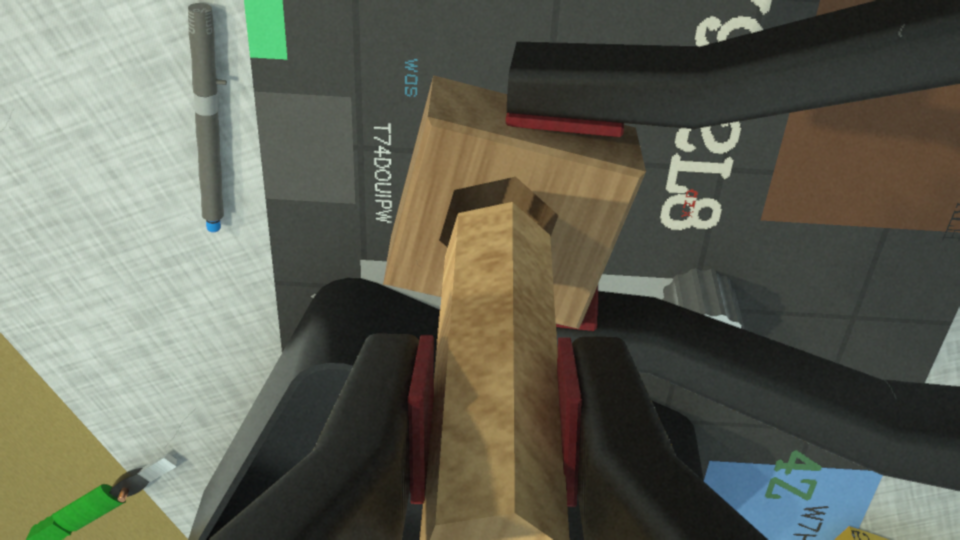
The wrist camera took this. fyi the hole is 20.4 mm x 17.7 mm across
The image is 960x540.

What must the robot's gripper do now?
It's lined up and straight, so guide it straight in.
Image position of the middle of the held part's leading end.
(497, 246)
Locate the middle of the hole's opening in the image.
(498, 228)
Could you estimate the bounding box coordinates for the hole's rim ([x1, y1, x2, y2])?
[440, 178, 556, 274]
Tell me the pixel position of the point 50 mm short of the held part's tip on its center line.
(493, 480)
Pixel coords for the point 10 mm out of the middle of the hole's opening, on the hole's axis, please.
(497, 263)
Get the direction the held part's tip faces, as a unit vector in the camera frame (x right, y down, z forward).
[0.02, -0.59, 0.81]
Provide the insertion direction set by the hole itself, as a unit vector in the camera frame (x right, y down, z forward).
[0.02, -0.58, 0.81]
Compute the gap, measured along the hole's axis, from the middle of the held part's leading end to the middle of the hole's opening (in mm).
4.2 mm
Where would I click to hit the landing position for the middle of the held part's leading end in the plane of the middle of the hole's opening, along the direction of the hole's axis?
(497, 231)
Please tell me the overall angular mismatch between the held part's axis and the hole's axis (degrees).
0 degrees
